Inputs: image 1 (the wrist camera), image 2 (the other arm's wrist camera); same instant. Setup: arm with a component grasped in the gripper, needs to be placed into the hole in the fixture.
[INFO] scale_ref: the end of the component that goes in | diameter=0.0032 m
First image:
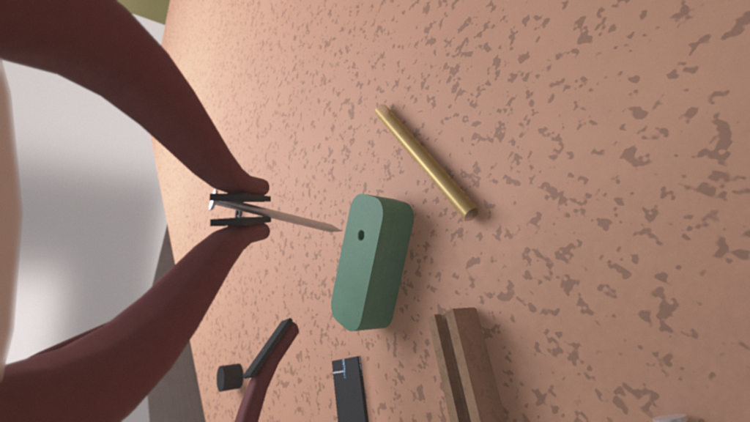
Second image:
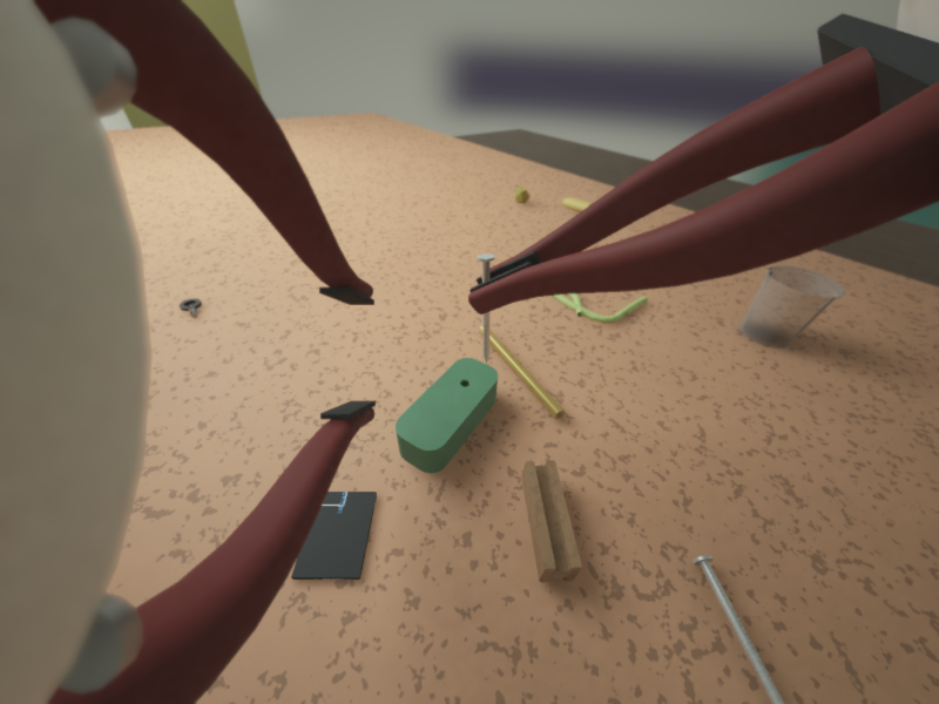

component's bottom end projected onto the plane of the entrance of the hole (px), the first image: (374, 233)
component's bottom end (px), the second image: (486, 362)
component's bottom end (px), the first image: (341, 230)
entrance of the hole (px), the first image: (361, 235)
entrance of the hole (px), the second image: (465, 383)
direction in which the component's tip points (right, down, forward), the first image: [0.83, 0.24, 0.50]
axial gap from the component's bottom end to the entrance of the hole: 16.9 mm
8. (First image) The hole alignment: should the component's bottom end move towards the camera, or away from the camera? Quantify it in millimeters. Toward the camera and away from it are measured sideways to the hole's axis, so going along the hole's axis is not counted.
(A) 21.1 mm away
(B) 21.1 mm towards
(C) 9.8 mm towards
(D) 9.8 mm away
D
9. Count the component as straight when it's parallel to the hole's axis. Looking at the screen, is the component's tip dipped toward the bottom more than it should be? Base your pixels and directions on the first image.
Yes
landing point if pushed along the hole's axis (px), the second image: (484, 387)
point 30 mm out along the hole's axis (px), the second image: (466, 336)
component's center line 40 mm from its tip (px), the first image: (240, 206)
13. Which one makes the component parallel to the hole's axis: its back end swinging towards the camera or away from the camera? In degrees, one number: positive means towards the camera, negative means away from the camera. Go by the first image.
7
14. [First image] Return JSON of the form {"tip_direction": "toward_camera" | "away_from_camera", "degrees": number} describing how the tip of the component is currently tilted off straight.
{"tip_direction": "toward_camera", "degrees": 7}
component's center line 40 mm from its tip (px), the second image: (486, 279)
